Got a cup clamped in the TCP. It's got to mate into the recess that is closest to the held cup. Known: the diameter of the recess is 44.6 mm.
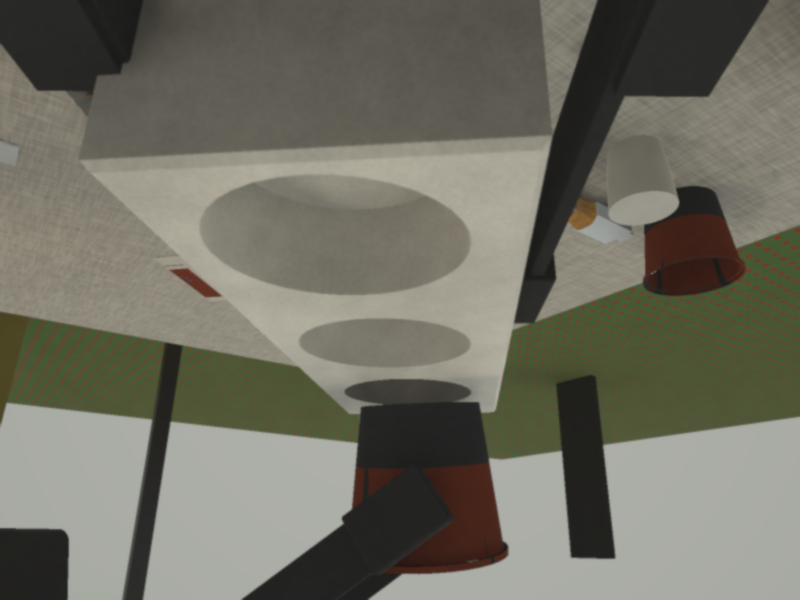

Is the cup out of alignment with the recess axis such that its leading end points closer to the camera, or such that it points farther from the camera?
Closer

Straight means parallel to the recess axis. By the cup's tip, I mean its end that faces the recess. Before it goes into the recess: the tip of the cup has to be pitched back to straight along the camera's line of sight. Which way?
Away from the lens

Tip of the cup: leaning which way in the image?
Left

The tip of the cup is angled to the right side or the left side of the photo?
It is angled to the left side.

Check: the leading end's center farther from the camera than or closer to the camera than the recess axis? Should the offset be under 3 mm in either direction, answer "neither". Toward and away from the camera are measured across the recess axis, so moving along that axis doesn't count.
neither
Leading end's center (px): [420, 404]
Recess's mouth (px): [407, 393]
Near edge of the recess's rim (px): [407, 378]
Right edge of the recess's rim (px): [470, 393]
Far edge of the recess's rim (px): [408, 405]
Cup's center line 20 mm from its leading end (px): [422, 463]
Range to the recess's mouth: 21.4 cm
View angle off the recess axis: 78°
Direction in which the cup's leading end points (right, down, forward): [-0.04, -0.98, 0.19]
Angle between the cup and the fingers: 56°
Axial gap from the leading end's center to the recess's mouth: 3.9 mm
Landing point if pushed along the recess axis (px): [420, 393]
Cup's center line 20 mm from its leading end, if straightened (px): [420, 463]
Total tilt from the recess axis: 9°
